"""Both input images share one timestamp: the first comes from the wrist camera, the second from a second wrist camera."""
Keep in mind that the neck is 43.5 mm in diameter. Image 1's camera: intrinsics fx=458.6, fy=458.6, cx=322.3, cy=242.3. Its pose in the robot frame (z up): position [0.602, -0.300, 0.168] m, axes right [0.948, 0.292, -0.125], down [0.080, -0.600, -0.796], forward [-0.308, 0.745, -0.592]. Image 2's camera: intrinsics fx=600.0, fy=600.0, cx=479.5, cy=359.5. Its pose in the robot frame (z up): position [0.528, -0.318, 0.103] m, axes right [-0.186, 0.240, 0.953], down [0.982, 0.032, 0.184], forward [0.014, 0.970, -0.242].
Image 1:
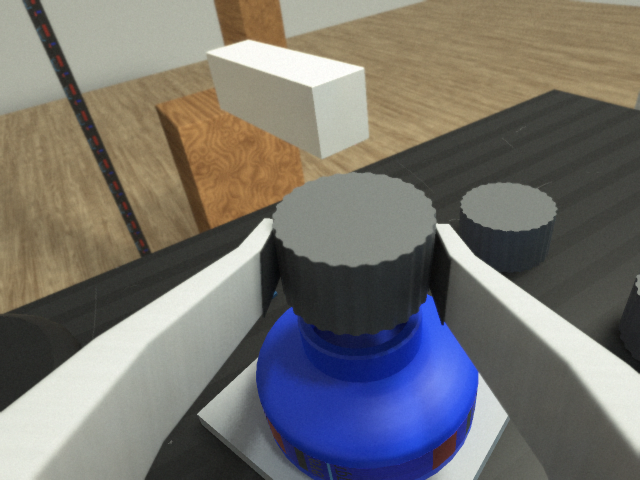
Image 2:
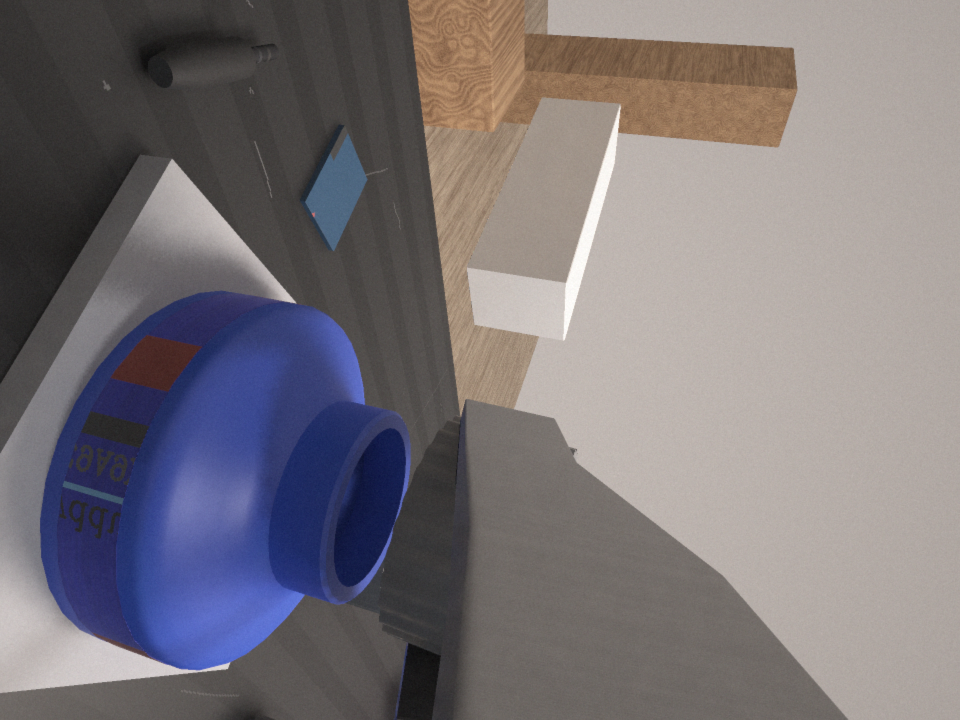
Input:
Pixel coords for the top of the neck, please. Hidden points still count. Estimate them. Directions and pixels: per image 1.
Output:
(358, 308)
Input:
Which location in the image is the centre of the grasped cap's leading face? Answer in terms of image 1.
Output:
(355, 279)
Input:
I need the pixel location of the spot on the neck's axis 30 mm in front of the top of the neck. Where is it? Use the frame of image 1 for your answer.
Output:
(350, 239)
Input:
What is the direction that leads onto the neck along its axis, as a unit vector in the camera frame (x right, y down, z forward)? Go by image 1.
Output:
[0.12, 0.80, 0.59]
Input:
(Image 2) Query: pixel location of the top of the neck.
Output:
(374, 505)
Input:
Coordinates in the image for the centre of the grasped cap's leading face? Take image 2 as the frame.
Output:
(430, 521)
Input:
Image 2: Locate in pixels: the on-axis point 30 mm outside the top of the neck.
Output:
(501, 539)
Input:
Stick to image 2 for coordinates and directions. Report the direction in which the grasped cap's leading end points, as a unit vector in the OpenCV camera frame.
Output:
[-0.94, -0.24, 0.25]
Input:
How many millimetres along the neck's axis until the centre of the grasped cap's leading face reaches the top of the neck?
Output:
13.7 mm
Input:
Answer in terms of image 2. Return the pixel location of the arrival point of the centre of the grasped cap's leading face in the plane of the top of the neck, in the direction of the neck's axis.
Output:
(373, 505)
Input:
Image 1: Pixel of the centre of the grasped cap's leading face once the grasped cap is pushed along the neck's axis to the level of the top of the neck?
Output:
(358, 308)
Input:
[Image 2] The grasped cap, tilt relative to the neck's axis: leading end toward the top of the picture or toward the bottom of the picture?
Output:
Up
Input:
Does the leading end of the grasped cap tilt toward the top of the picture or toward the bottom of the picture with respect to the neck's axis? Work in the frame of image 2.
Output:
Up
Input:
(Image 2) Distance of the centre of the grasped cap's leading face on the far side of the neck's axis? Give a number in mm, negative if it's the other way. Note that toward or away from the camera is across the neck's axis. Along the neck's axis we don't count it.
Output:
-0.2
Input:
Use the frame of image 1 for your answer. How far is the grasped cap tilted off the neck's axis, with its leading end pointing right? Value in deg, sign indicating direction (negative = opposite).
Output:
-3
